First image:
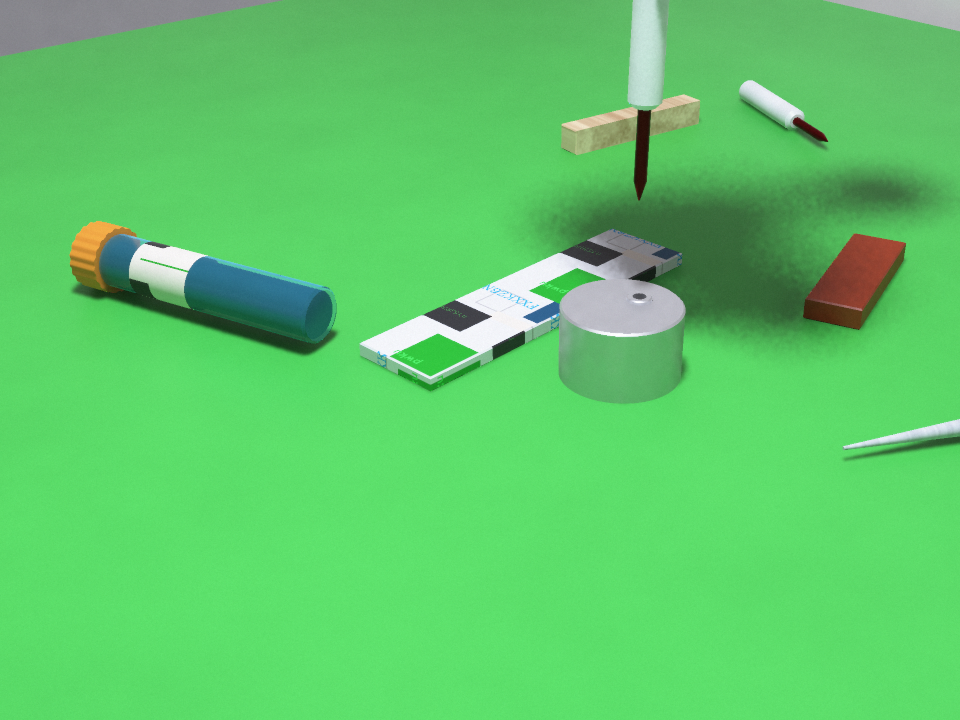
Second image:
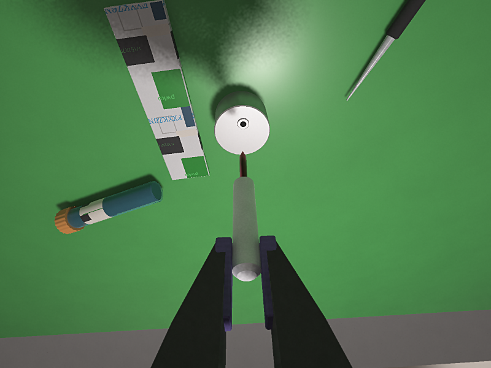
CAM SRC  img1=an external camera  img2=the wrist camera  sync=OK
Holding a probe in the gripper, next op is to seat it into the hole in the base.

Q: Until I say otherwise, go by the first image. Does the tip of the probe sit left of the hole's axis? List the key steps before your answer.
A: Tip at (639, 200), hole at (639, 296)
Gap along the axis ≈ 36.0 mm
Pushed straight in, it lands at (634, 294)
Its miss has a component of 5.2 px left
Scale that way ≈ 2.84 px/mm
Offset = 5.2 / 2.84 = 1.8 mm
=> yes

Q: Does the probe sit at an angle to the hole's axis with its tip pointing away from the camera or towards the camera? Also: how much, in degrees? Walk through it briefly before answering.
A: If it were straight, the probe would be seen about 68° from end-on
It's seen about 70° from end-on
Its tail end leans 70 - 68 = 2° away from the camera, so its tip points towards the camera
=> towards, 2°

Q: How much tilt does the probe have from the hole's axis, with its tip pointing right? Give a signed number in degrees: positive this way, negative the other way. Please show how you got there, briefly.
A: Tip at (639, 200)
50 mm back along its center line: (647, 53)
If it were straight, that would be at (646, 55)
The difference has a component of 1.6 px right
At about 3.11 px/mm, that's 1.6 / 3.11 = 0.5 mm
Its tail end leans asin(0.5 / 50) = 1° that way, so its tip points left
=> -1
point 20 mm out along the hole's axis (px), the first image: (642, 244)
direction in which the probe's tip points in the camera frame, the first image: [0.00, 0.89, 0.45]
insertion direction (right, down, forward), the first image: [0.01, 0.87, 0.49]
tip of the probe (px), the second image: (242, 151)
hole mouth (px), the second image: (243, 124)
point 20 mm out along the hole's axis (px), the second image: (244, 138)
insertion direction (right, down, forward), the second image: [-0.05, -0.66, 0.75]
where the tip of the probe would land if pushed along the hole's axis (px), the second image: (240, 124)
